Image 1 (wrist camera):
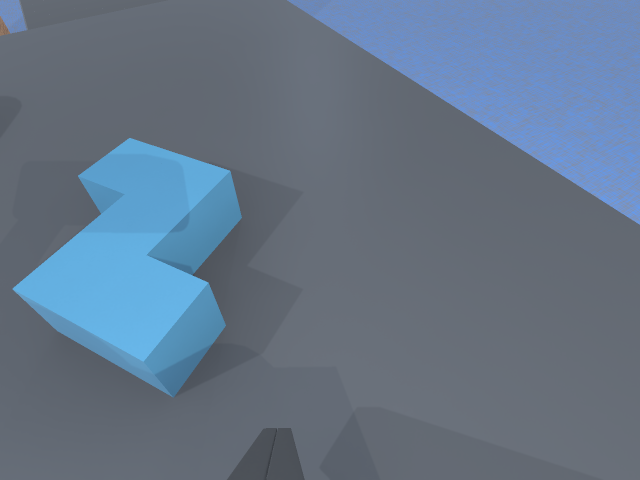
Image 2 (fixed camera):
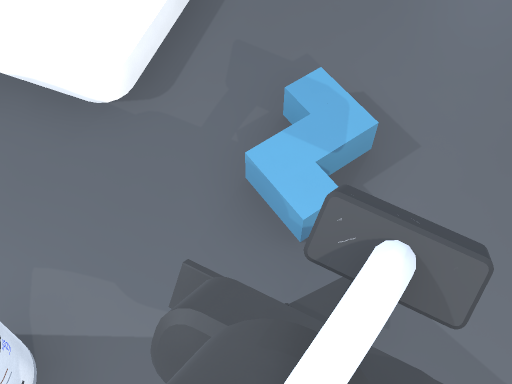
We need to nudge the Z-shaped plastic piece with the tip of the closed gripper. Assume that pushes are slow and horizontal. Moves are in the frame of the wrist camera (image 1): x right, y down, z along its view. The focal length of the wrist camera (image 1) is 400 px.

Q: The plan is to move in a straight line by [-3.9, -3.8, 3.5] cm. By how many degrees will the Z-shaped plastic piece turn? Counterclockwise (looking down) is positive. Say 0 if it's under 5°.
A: 0

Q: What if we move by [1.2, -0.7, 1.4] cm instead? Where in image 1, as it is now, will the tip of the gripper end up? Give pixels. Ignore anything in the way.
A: [324, 403]
